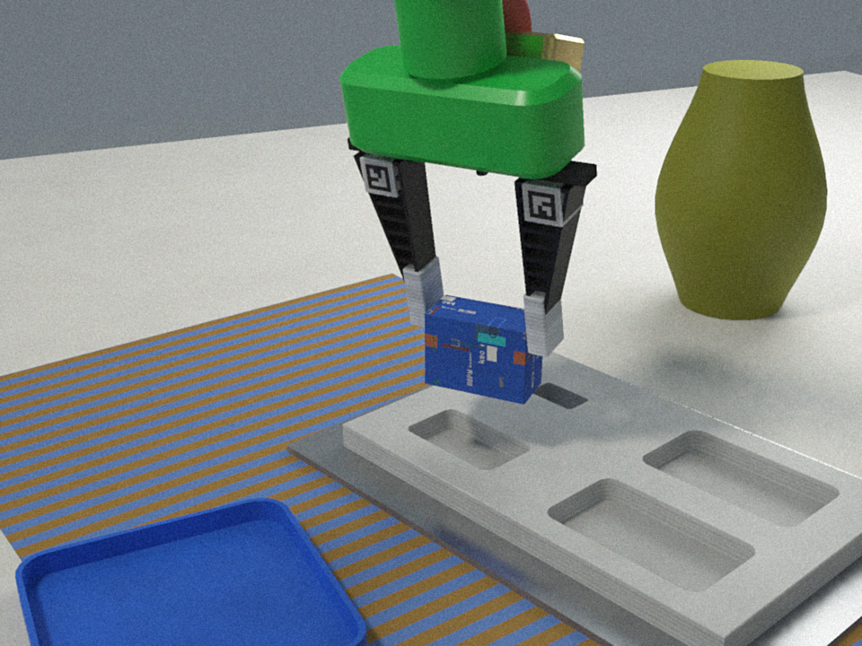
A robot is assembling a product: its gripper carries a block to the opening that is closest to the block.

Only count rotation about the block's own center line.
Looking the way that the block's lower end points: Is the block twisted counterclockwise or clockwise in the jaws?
counterclockwise
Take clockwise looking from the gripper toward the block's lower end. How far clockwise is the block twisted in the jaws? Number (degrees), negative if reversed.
-9
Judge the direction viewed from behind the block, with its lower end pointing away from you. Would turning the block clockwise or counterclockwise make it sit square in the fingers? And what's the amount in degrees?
clockwise, 9°
